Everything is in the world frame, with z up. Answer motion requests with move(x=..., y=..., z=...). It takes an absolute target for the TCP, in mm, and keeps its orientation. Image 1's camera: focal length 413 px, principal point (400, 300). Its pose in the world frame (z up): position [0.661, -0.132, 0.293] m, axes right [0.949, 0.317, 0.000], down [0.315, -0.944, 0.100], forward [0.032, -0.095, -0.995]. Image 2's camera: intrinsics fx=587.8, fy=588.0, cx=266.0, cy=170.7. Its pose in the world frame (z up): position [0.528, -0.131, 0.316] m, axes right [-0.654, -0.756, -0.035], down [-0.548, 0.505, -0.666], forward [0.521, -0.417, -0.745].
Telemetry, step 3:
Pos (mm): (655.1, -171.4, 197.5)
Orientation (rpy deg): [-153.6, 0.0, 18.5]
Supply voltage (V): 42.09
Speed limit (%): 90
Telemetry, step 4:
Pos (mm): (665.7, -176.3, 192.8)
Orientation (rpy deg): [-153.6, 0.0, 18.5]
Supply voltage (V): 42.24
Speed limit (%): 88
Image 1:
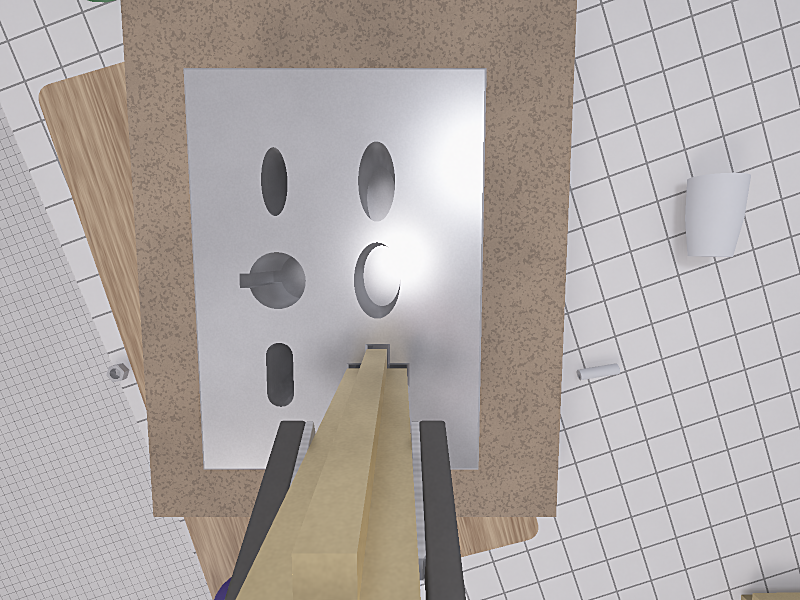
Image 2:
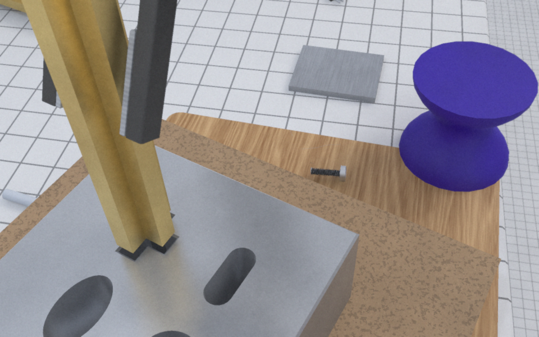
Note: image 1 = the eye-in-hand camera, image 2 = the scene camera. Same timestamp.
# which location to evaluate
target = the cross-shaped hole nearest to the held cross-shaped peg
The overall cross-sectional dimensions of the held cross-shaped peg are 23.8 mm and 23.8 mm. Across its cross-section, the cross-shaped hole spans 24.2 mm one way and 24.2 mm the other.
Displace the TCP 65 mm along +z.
move(x=665.7, y=-176.3, z=257.8)
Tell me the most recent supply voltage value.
42.24 V
